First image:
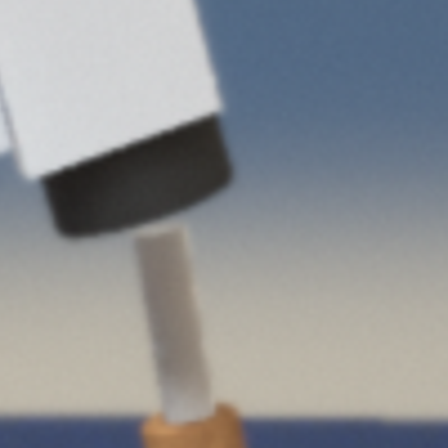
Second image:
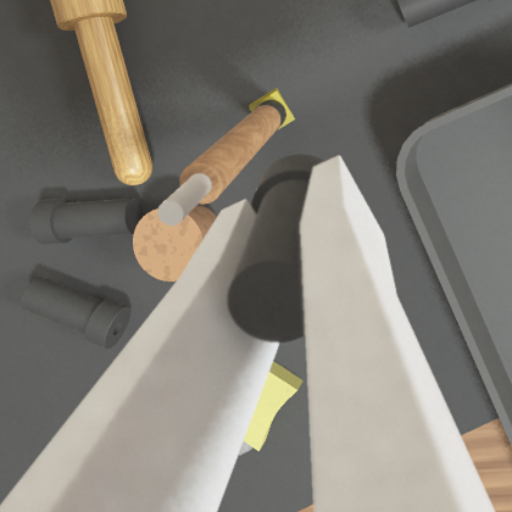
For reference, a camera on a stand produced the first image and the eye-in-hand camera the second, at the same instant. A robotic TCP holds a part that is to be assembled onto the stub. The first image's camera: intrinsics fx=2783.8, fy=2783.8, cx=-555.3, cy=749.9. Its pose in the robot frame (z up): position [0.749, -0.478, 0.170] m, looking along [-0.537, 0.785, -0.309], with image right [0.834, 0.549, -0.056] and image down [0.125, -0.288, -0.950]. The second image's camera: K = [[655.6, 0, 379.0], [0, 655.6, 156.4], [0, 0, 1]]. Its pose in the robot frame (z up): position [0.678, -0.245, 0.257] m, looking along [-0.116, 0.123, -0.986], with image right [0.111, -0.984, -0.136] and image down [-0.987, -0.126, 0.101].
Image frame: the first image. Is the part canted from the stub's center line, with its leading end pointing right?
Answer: Yes
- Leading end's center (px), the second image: [302, 195]
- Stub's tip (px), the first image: [159, 228]
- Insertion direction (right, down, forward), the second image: [0.04, -0.26, 0.97]
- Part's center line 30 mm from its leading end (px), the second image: [281, 276]
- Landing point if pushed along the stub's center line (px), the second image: [308, 182]
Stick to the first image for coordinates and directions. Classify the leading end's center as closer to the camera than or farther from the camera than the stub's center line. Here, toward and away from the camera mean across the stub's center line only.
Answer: Closer
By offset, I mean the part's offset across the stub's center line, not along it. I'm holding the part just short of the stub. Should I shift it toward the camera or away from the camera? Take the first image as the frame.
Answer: I should shift it away from the camera.
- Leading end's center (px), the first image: [145, 206]
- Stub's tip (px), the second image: [170, 213]
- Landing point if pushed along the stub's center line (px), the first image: [159, 291]
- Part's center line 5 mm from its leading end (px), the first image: [131, 156]
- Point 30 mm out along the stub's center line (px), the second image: [108, 274]
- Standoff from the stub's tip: 8 mm
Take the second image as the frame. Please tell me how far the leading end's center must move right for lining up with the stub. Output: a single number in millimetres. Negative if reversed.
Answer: -30
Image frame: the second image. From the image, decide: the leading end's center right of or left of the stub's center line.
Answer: Right
